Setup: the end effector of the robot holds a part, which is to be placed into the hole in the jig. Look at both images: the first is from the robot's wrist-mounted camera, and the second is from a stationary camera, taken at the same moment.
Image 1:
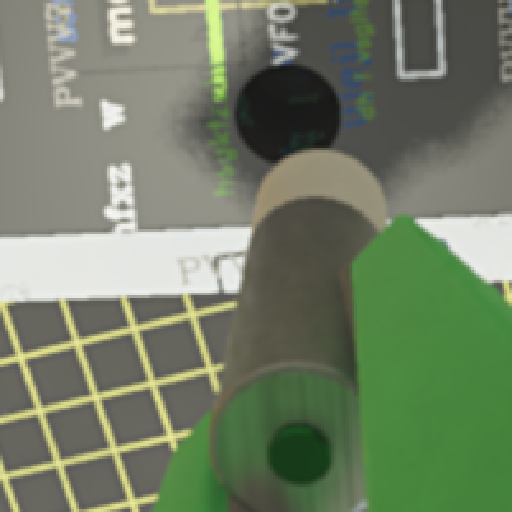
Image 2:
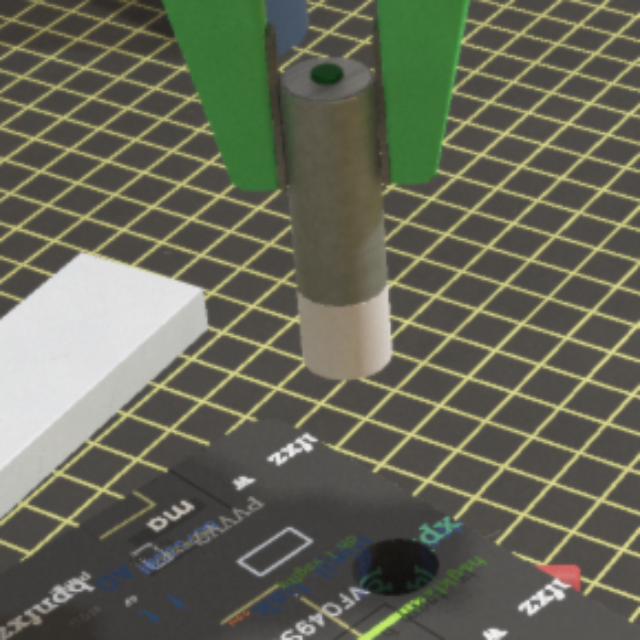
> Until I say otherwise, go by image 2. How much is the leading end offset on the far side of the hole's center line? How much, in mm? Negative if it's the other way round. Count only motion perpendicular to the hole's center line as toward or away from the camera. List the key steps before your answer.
Image 2: leading end at (347, 356), hole at (395, 567)
Image 1: leading end at (320, 210), hole at (287, 115)
Let g be the gap along the axis, d the offset away from image 2's camera, and s the offset to the right in image 2
s ≈ -4.6 mm
In image 2 it looks 34.4 mm out along the axis: 0.76 g + 0.65 d = 34.4
In image 1 it looks 5.5 mm across the axis (right is positive): 0.9 d - 0.44 s = 5.5
Solving: g = 42.0 mm, d = 3.9 mm
So: 3.9
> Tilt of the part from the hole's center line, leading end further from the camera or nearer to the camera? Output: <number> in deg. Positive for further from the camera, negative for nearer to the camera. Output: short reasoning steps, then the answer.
If it were straight, the part would be seen about 54° from end-on
It's seen about 55° from end-on
Its back end leans 55 - 54 = 1° further from the camera, so its leading end points nearer to the camera
So: -1
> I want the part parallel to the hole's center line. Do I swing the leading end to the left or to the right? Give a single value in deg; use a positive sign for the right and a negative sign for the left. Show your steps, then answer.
Leading end at (347, 356)
50 mm back along its center line: (327, 78)
If it were straight, that would be at (320, 81)
The difference has a component of 6.9 px to the right
At about 6.8 px/mm, that's 6.9 / 6.8 = 1.0 mm
Its back end leans asin(1.0 / 50) = 1° that way, so its leading end points to the left
So: 1
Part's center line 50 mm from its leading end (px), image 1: (300, 449)
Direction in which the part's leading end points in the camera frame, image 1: [0.10, -0.25, 0.96]
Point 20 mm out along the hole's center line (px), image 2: (387, 475)
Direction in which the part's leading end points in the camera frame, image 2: [0.00, 0.78, 0.63]
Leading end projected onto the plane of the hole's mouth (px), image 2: (366, 555)
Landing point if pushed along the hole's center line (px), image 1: (330, 106)
